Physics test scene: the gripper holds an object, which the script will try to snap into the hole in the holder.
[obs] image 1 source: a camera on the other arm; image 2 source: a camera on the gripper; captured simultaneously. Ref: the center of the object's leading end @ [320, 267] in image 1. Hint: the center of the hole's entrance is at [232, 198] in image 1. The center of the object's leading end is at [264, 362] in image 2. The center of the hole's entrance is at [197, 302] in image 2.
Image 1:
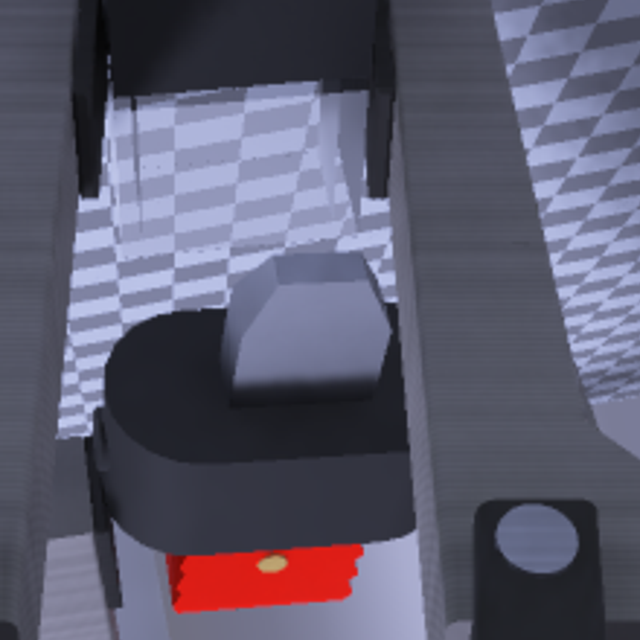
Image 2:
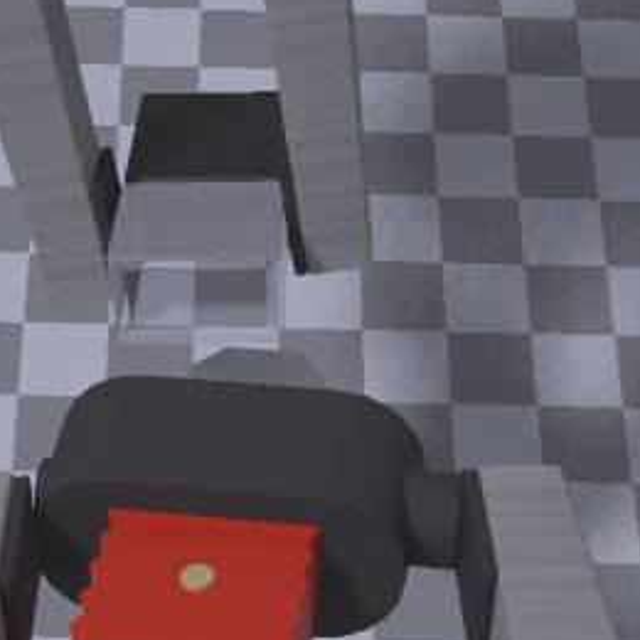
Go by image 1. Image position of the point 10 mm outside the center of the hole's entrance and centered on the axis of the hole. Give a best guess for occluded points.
[231, 273]
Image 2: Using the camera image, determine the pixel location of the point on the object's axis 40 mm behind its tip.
[201, 613]
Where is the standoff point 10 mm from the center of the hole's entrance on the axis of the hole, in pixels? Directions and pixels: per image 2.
[190, 350]
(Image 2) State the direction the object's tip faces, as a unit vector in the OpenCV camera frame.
[0.16, -0.65, 0.74]
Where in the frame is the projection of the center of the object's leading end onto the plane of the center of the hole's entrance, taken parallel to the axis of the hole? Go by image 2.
[268, 307]
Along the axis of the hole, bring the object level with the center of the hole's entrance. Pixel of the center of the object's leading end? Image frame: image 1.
[325, 183]
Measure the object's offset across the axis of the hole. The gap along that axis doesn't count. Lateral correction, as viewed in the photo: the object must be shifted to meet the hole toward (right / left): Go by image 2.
Left
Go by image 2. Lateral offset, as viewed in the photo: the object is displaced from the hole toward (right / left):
Right
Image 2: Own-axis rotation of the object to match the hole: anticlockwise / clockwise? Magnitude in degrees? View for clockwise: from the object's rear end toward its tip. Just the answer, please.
Anticlockwise, 1 deg
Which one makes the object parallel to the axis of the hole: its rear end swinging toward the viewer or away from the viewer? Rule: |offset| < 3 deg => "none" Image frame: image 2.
none
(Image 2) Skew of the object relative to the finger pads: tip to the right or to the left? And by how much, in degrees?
Right, 9 deg
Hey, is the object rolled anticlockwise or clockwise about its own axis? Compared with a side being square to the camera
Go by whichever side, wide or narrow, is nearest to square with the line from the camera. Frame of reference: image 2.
Anticlockwise
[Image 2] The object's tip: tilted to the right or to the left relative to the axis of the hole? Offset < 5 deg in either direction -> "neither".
Right
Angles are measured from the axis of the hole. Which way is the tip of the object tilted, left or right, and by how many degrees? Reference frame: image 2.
Right, 6 degrees
